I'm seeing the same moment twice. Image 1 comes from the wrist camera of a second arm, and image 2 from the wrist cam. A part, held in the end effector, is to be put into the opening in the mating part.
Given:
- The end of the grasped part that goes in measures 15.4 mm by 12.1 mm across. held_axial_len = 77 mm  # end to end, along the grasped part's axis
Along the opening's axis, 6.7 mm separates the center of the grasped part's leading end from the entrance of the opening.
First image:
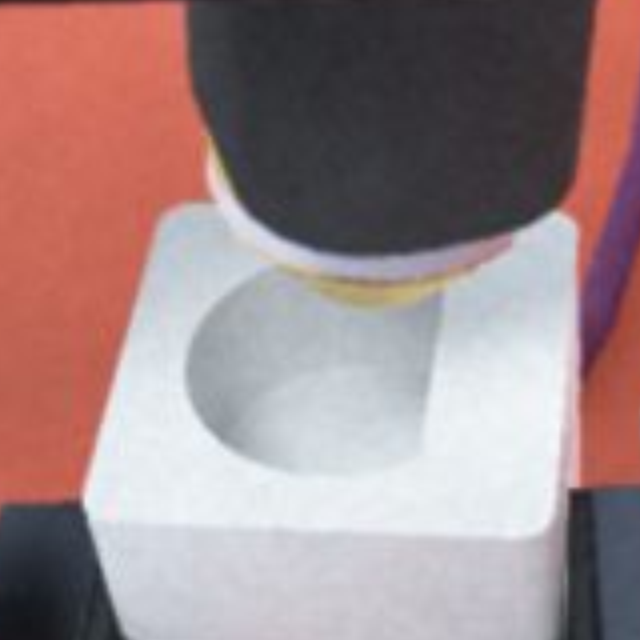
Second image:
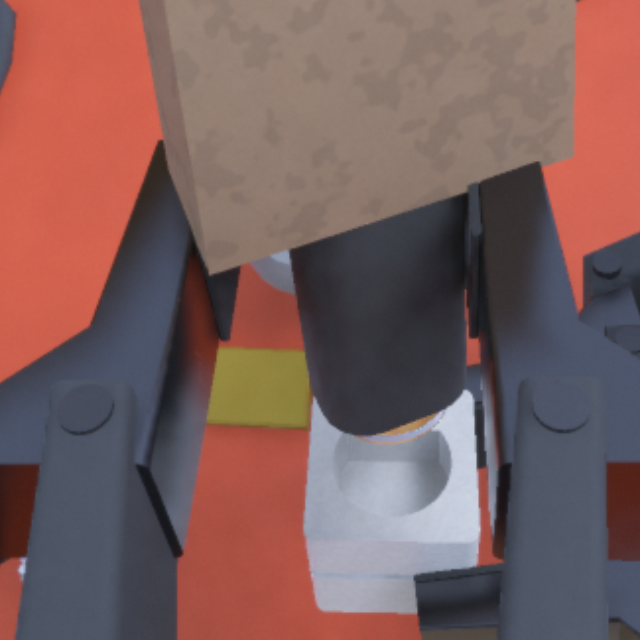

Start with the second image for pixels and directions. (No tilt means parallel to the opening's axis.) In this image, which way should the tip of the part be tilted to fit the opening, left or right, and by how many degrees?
Left, 1.7 degrees

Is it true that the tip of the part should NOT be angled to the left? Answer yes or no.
no

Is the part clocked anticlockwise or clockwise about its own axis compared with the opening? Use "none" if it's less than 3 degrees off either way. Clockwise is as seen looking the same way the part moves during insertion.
Anticlockwise

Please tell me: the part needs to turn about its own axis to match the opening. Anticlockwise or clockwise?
Clockwise

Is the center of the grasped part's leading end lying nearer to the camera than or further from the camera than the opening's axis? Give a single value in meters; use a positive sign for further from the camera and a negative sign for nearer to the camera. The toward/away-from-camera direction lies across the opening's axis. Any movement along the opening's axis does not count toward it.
0.0023

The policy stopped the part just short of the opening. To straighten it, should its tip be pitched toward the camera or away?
Its tip should be pitched away from the camera.

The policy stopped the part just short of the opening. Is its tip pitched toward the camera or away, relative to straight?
Its tip is pitched toward the camera.
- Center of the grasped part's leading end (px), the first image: (375, 259)
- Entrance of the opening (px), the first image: (342, 357)
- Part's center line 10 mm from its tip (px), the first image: (380, 87)
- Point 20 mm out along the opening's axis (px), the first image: (297, 29)
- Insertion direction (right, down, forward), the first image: [0.07, 0.64, 0.76]
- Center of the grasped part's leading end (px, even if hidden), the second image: (391, 419)
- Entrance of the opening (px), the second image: (392, 460)
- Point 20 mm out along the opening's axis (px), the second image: (389, 376)
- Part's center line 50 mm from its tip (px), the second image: (365, 110)
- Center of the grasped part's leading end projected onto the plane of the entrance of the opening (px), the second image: (391, 445)
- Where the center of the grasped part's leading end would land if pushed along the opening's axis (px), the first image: (386, 358)

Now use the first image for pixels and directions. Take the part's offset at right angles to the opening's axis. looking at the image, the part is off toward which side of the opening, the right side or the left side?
the right side

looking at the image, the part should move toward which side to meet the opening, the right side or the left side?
the left side
